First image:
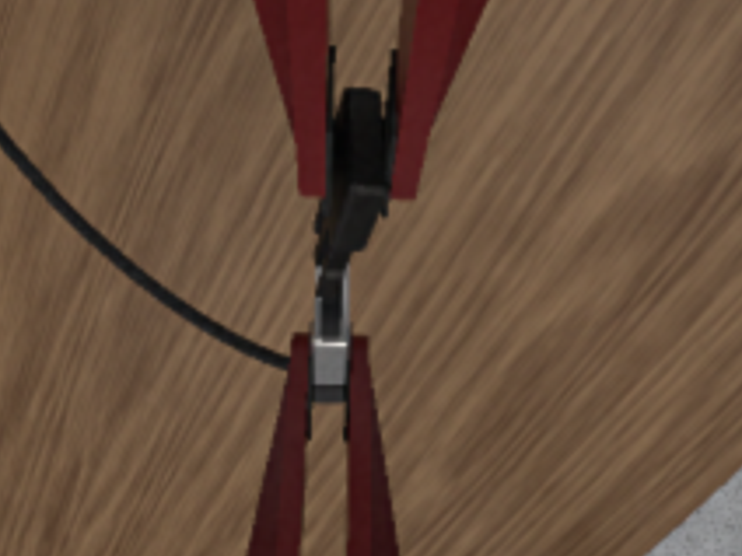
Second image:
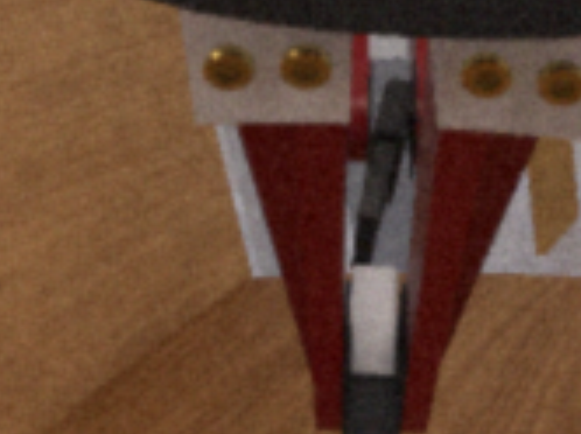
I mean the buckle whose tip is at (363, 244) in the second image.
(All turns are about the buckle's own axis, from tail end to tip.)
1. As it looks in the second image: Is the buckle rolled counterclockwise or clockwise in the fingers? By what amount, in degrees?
clockwise, 4°

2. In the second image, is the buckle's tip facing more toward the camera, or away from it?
toward

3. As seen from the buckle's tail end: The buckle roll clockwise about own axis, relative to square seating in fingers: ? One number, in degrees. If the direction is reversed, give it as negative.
-4
